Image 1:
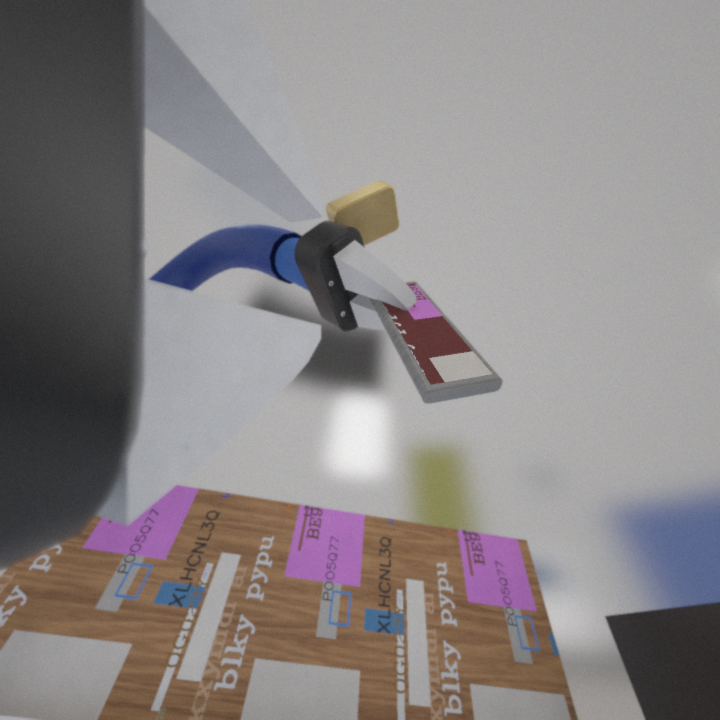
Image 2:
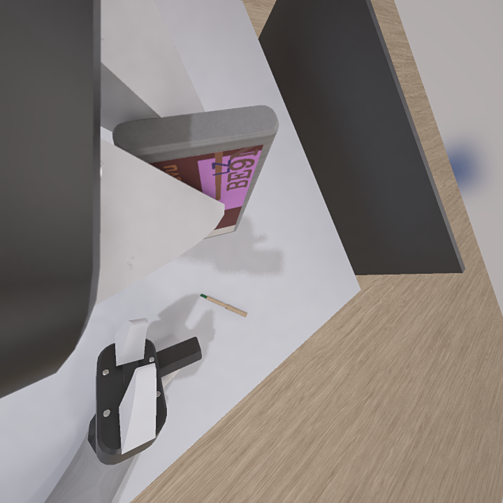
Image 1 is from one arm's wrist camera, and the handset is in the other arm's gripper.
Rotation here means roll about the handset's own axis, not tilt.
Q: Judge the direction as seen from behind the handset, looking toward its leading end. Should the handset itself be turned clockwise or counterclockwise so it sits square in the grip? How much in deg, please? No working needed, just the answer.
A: clockwise, 16 degrees
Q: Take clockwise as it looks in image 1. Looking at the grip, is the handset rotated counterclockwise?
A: no
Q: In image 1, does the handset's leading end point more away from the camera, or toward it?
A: toward
